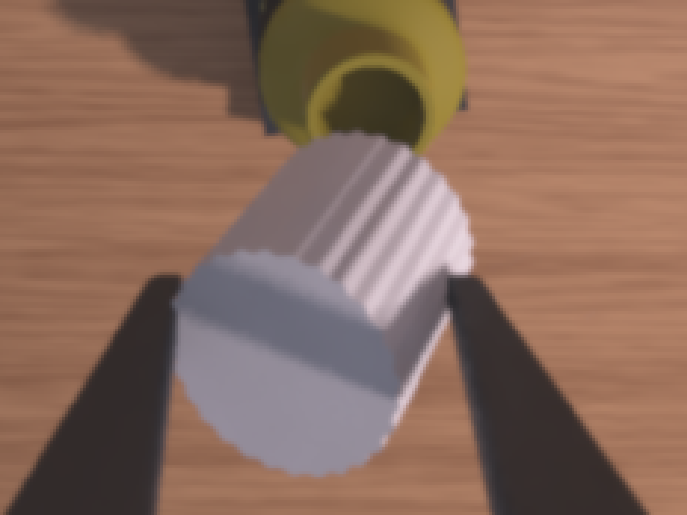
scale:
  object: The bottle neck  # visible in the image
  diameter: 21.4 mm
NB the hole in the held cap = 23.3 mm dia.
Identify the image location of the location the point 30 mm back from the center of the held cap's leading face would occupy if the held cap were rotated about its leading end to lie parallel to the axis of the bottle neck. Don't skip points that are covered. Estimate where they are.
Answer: (390, 364)

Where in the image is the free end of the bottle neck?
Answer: (371, 117)

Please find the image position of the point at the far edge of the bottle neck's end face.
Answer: (381, 175)

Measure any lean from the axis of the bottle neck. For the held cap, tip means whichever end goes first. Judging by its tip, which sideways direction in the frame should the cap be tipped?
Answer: Left

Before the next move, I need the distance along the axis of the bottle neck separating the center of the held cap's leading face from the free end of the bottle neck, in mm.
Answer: 30.8 mm

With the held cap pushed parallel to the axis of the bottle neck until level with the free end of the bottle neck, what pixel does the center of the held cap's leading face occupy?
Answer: (352, 132)

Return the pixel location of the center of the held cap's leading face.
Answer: (368, 230)

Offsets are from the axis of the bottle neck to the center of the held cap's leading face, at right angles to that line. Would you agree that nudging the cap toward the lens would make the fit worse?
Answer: No

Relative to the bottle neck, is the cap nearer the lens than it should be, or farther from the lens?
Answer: Farther
